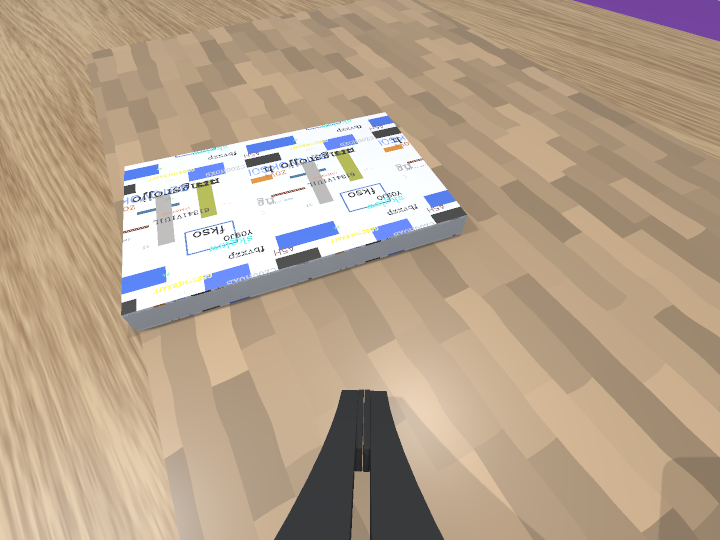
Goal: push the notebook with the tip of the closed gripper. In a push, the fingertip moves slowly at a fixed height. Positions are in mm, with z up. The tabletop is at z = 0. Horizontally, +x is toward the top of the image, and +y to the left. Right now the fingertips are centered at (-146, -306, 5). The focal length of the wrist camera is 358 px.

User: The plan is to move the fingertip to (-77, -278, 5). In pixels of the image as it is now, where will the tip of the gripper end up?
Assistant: (299, 239)

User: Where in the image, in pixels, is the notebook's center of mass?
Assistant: (287, 199)

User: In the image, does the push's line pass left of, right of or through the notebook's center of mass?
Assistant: Through it

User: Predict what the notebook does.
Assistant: It slides along with almost no turn.
